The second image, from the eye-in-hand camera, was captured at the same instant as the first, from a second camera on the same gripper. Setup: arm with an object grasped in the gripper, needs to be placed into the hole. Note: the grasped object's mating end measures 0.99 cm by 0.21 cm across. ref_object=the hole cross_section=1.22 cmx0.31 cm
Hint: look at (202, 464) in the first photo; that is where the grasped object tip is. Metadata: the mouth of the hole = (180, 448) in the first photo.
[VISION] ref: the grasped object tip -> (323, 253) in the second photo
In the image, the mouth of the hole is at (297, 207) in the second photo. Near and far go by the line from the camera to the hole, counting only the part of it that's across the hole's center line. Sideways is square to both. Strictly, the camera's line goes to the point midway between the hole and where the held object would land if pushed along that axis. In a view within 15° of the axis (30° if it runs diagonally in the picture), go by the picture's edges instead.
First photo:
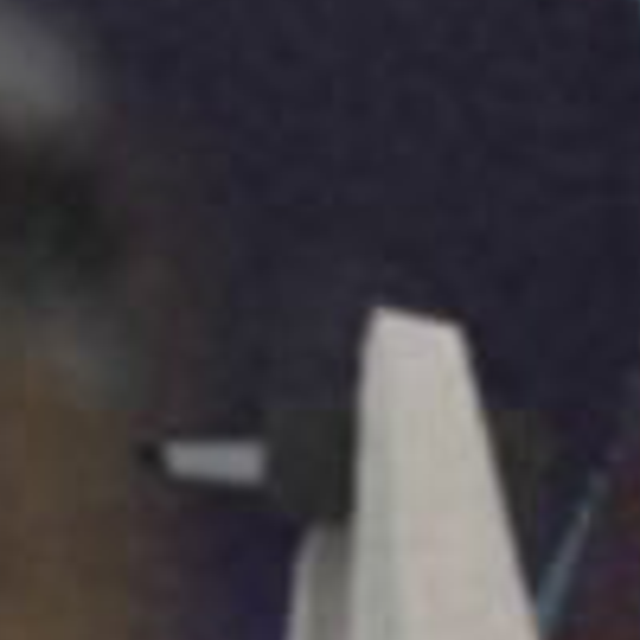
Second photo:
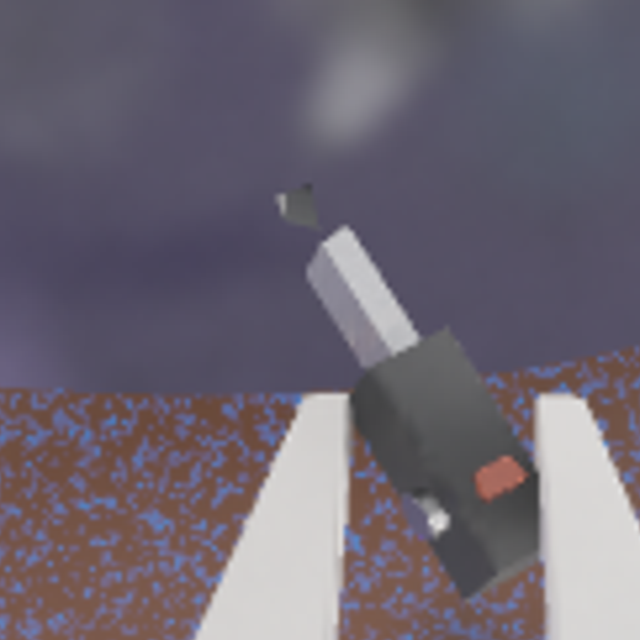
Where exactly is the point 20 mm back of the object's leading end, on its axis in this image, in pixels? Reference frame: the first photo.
(381, 467)
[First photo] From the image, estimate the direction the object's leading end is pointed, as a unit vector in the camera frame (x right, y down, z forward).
[-0.73, -0.02, 0.68]
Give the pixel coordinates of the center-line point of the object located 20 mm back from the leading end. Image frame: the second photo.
(442, 443)
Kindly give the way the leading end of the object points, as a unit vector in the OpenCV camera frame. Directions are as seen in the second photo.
[-0.52, -0.84, 0.14]
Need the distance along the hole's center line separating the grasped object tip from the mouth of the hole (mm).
5
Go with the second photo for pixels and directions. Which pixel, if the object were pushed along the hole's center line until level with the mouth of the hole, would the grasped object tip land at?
(322, 196)
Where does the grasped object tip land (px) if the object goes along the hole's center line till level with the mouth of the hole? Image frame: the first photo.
(160, 432)
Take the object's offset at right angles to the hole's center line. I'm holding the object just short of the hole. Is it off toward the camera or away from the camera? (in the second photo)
It's off toward the camera.
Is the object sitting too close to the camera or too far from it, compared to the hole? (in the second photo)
Too close
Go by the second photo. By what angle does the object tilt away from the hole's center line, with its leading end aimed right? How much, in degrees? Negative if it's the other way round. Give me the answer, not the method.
-30
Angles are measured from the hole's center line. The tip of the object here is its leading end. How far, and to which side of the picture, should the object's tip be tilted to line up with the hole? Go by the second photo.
30° to the right
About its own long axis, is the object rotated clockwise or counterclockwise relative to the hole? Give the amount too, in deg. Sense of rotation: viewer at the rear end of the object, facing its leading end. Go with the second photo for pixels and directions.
20° clockwise
